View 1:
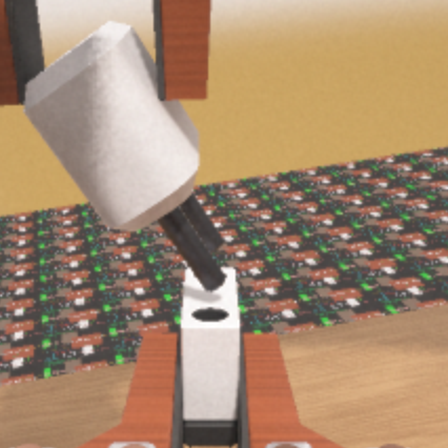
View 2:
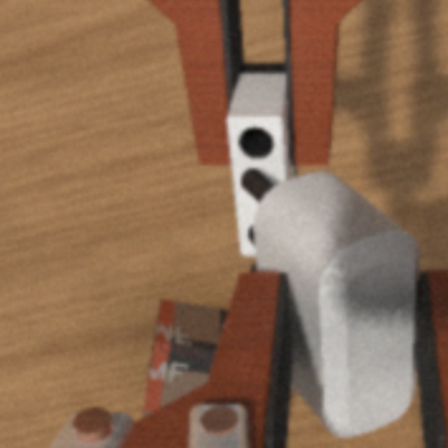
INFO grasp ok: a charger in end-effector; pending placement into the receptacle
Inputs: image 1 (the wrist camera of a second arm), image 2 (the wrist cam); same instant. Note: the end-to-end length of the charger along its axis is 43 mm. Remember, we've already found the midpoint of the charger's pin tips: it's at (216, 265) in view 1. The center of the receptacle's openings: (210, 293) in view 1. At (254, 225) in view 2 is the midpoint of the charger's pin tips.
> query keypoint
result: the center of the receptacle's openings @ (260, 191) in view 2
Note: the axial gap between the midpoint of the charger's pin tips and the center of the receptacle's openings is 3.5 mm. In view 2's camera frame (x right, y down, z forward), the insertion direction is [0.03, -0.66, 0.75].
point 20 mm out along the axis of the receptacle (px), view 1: (210, 179)
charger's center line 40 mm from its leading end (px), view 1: (81, 65)
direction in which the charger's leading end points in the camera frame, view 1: [0.54, 0.73, 0.43]
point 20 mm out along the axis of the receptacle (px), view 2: (248, 254)
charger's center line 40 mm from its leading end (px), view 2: (371, 341)
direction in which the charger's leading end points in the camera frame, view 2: [-0.51, -0.54, 0.67]
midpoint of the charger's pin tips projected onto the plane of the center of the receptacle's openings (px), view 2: (256, 214)
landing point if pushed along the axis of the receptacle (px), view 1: (216, 283)
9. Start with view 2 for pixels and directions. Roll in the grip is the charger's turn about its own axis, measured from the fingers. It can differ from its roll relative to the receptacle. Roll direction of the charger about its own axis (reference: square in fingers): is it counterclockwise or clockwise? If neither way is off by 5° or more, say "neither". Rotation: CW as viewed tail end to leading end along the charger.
neither
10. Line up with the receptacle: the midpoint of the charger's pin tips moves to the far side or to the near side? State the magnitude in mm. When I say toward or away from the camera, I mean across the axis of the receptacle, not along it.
near side, 5 mm
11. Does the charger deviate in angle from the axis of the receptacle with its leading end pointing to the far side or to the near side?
far side
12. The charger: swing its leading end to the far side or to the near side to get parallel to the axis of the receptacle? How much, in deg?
near side, 10°
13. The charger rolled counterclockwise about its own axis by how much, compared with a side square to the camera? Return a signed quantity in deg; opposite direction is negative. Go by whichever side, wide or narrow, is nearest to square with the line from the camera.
-34
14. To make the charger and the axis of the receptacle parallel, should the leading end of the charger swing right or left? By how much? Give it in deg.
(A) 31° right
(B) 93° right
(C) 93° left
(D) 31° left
A
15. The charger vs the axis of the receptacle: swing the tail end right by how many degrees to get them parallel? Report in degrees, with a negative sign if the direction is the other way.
-31
